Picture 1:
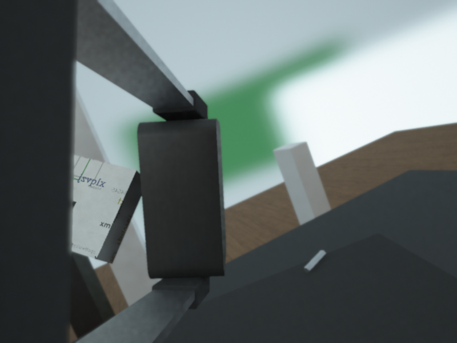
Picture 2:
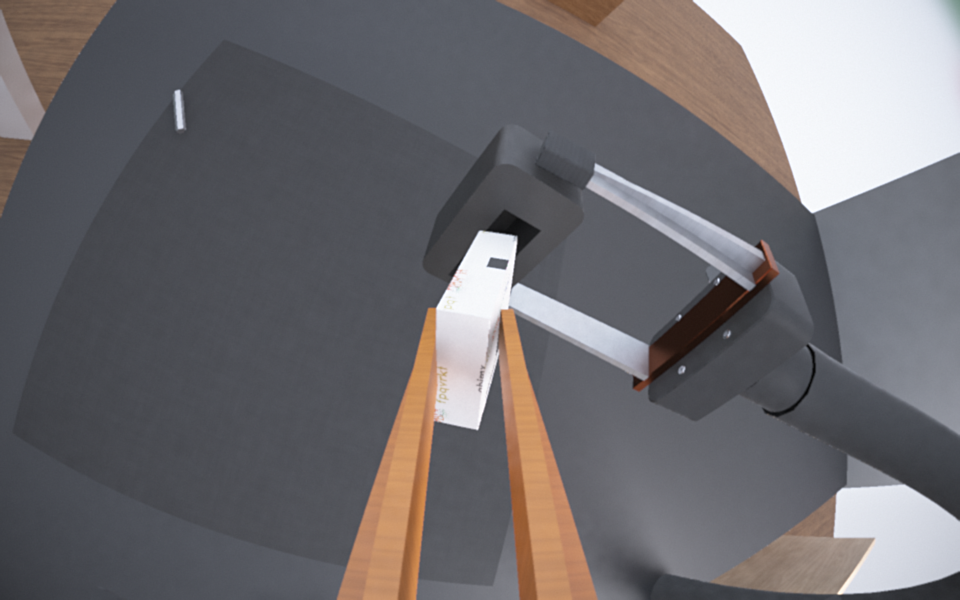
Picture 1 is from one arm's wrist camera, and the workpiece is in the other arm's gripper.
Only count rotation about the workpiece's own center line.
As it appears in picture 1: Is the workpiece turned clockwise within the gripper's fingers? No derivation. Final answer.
No

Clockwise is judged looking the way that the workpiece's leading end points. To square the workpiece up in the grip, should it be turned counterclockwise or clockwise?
Counterclockwise

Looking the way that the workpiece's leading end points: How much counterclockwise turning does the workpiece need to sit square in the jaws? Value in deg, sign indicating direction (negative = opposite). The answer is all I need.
3

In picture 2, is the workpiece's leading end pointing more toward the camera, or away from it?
Away

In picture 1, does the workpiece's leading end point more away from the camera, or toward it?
Toward
